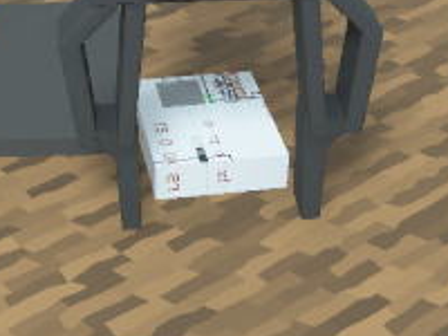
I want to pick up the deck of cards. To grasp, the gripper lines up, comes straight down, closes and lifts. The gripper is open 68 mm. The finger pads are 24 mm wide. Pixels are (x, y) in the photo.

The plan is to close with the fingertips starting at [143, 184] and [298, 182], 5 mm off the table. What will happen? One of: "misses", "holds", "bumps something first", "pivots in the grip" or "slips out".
holds
